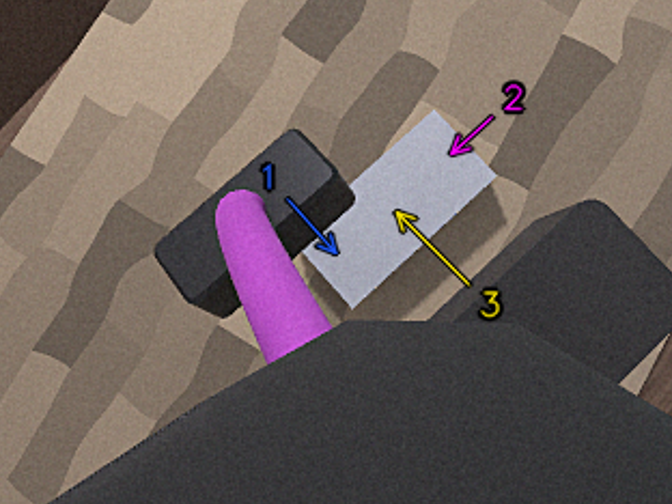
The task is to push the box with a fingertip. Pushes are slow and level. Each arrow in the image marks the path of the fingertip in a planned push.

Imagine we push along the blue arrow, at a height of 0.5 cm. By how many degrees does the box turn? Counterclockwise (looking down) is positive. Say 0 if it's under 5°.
19
